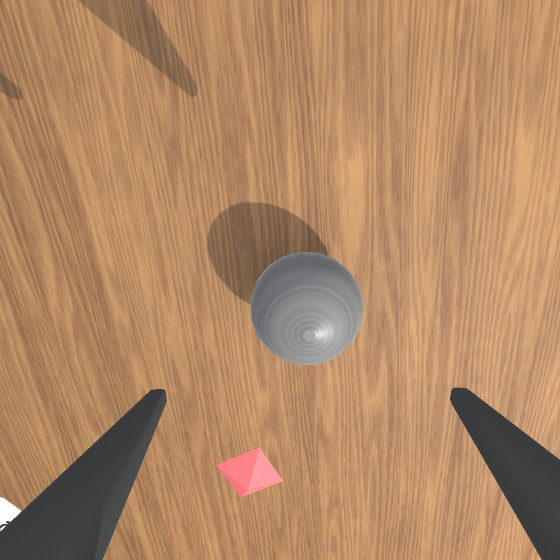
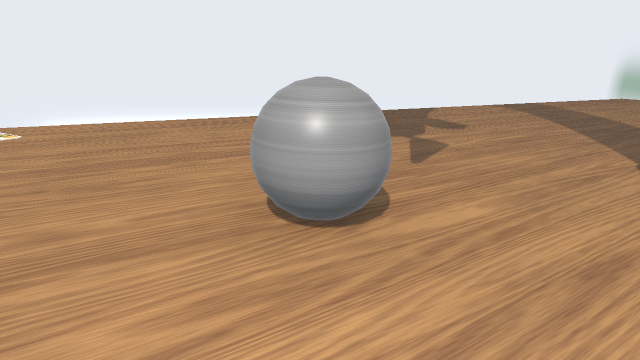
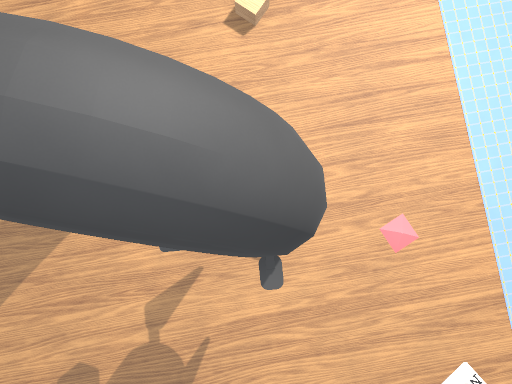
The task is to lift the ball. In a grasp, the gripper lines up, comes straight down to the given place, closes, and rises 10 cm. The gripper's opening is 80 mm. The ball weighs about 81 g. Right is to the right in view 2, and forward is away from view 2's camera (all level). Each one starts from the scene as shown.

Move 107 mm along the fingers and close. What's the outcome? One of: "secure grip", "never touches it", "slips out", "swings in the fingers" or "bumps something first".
slips out

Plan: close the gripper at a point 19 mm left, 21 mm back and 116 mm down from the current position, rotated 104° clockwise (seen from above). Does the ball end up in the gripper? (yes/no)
yes
